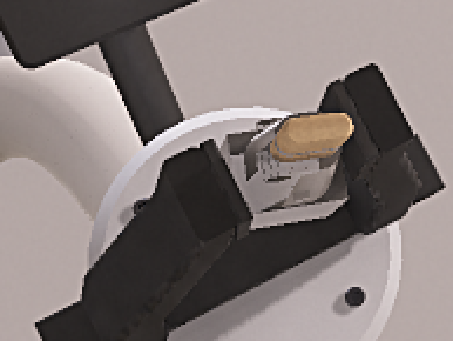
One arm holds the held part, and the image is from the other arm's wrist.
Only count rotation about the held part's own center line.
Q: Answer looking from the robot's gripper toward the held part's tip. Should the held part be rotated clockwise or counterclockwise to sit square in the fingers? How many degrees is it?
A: 17° clockwise

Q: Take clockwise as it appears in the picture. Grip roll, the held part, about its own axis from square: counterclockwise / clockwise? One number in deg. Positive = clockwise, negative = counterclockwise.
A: 17

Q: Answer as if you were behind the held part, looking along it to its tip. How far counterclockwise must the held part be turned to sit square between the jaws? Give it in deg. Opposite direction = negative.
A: -17

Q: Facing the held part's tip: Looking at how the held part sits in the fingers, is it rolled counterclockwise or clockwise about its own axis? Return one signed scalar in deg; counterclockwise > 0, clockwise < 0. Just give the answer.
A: -17
